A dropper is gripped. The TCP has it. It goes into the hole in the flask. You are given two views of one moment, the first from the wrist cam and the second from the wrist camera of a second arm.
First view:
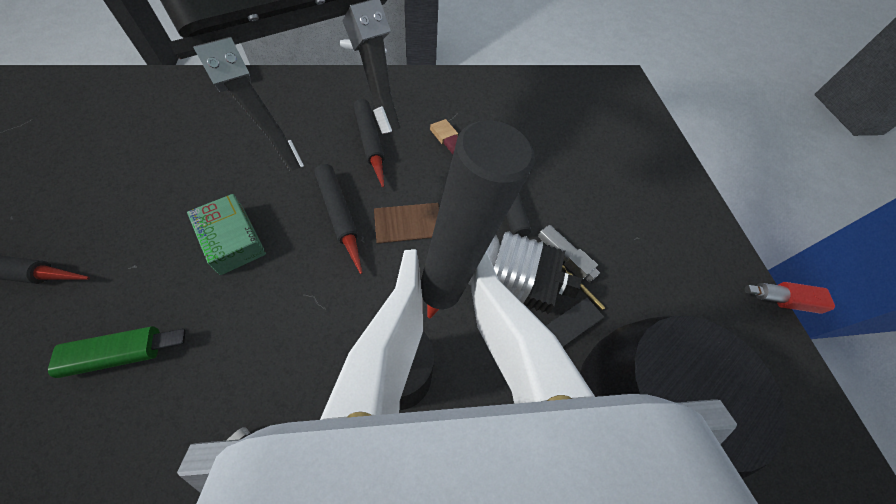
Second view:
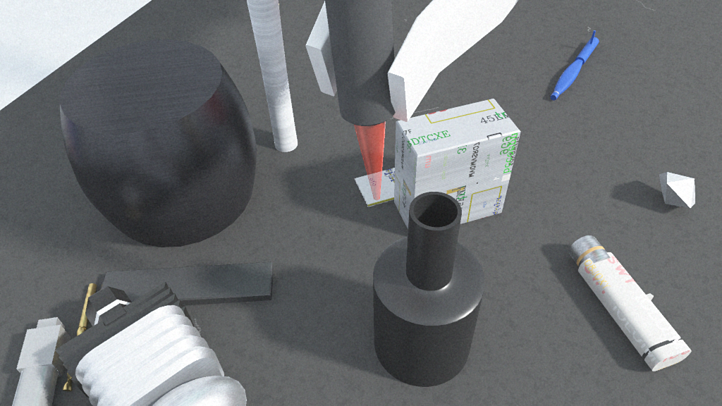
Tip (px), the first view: x=429, y=316
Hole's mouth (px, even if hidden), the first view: x=391, y=336
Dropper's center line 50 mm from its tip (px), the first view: x=449, y=267
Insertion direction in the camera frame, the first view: [-0.07, 0.51, 0.86]
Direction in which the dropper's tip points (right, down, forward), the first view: [-0.17, 0.46, 0.87]
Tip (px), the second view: x=376, y=198
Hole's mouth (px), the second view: x=435, y=210
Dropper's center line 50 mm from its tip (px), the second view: x=362, y=44
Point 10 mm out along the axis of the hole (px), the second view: x=437, y=187
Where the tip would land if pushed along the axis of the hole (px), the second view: x=376, y=208
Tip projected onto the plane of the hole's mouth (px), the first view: x=429, y=319
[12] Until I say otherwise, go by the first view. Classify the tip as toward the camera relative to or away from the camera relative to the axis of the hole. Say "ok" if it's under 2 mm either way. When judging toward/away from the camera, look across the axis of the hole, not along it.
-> Away
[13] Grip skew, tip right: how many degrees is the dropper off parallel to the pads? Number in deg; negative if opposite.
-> -10
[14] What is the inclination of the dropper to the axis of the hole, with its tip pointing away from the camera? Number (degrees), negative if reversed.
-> 3
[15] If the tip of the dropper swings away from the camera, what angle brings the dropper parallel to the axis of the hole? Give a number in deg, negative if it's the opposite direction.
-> -3
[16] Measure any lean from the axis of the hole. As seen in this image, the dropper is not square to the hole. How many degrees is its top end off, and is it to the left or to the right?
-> 5 degrees, to the right
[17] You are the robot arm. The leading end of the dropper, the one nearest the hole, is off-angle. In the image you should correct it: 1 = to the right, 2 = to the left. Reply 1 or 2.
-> 1
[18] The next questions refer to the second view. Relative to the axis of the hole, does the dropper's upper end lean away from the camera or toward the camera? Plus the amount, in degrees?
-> Away, 5 degrees
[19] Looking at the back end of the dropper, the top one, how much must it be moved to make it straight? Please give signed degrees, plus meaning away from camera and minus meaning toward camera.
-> -5°
